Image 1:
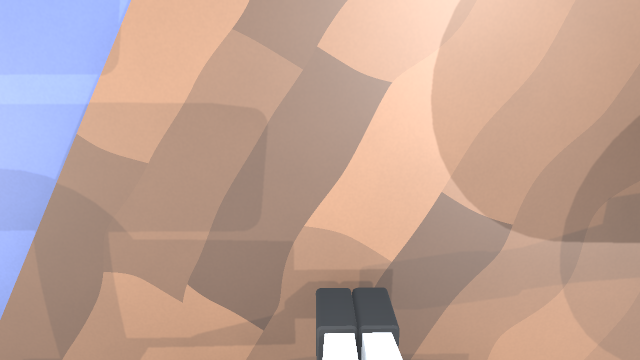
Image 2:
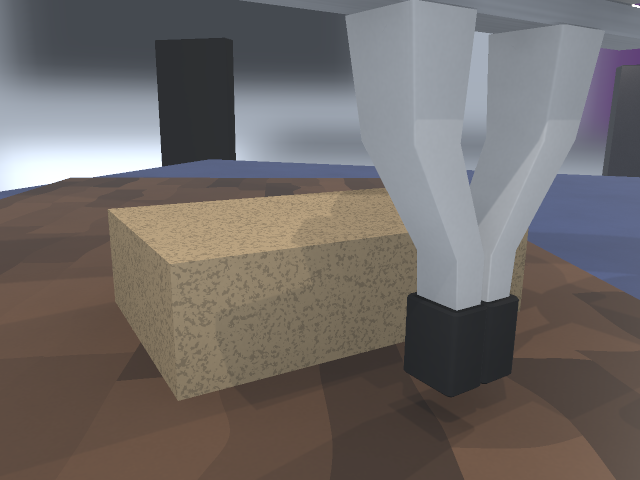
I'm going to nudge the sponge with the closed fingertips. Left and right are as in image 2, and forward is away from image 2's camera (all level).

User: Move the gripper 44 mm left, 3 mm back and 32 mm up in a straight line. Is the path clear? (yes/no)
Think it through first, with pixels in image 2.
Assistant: Path of the gripper's tip: (457, 372) to (233, 221)
Height above the table: 7 mm to 39 mm
Nothing is in the way.
Answer: yes
